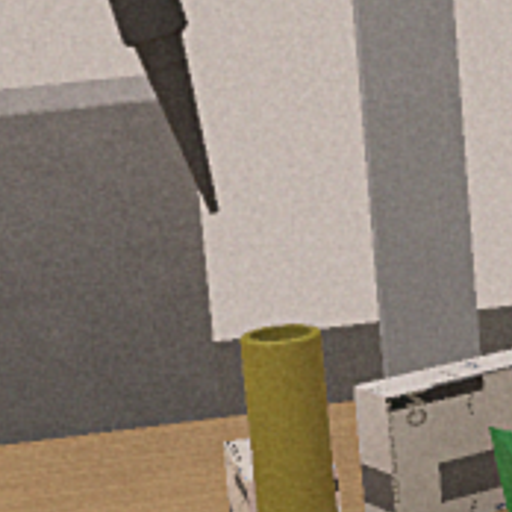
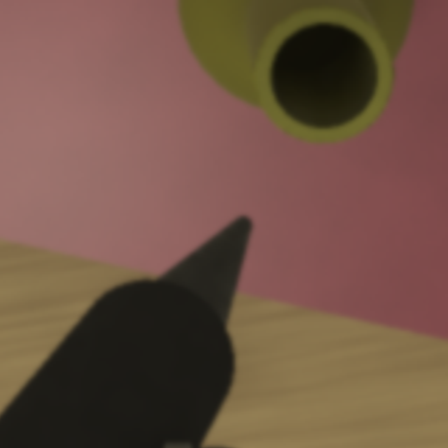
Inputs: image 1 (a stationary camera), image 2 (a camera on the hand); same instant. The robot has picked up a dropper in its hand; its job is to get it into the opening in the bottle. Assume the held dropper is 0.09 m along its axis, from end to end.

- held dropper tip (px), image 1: (214, 212)
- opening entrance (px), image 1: (280, 333)
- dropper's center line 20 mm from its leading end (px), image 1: (188, 132)
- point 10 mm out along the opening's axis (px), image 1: (276, 293)
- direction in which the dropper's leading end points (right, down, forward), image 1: [0.29, 0.93, 0.21]
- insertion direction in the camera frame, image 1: [0.08, 0.98, 0.20]
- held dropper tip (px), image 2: (243, 225)
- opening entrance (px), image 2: (324, 76)
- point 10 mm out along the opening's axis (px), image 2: (329, 90)
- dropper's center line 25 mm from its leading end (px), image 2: (198, 292)
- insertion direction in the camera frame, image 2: [0.02, -0.22, 0.98]
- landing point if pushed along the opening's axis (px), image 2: (238, 158)
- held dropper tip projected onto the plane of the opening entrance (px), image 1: (228, 349)

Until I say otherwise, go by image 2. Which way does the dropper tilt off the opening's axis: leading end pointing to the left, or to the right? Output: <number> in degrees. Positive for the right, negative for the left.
+12

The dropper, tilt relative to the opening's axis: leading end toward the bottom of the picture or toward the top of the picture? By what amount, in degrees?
1 degree up

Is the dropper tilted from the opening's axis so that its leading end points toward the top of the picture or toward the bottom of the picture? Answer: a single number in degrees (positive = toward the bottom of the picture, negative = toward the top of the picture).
-1

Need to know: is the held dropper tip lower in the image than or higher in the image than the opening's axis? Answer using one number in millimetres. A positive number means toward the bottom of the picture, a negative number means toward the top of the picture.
+12

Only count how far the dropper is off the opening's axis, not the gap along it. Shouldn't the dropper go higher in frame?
Yes

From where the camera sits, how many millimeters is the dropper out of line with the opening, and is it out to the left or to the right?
12 mm, to the left

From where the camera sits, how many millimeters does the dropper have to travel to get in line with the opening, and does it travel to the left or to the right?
12 mm, to the right
